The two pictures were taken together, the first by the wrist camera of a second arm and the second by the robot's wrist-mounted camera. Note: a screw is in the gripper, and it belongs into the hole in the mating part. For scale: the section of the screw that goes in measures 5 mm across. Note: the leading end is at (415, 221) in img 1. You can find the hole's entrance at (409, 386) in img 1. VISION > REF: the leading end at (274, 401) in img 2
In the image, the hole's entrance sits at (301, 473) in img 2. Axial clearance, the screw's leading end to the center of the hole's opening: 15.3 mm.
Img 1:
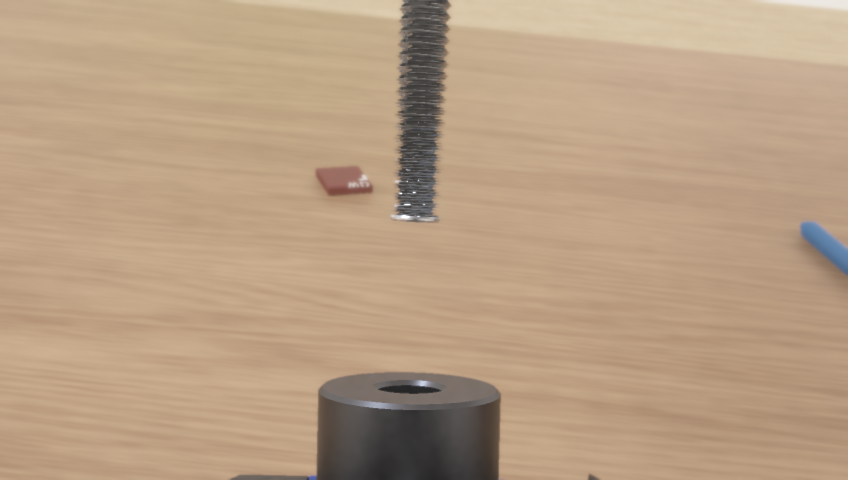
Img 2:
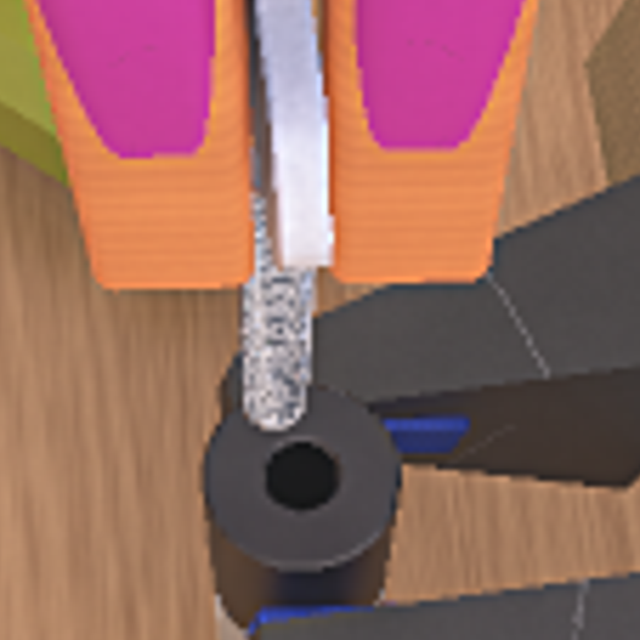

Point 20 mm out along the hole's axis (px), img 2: (303, 374)
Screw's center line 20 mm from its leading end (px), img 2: (278, 272)
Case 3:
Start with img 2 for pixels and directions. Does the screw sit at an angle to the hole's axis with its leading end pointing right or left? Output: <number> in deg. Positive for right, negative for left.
-1
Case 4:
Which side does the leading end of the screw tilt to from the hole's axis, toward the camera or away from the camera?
Toward
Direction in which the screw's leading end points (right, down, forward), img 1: [-0.05, 1.00, 0.05]
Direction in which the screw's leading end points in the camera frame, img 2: [-0.05, 0.33, 0.94]
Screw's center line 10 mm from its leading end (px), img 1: (420, 115)
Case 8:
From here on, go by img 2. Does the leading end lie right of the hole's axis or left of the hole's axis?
Left
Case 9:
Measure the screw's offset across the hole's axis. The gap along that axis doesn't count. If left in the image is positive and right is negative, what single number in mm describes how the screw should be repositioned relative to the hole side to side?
-2 mm
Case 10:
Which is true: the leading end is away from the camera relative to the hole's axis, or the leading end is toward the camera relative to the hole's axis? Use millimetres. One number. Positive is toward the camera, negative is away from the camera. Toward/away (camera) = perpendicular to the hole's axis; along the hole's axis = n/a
0
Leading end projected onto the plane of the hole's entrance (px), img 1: (411, 382)
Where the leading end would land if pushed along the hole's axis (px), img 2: (275, 474)
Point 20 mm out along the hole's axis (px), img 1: (414, 171)
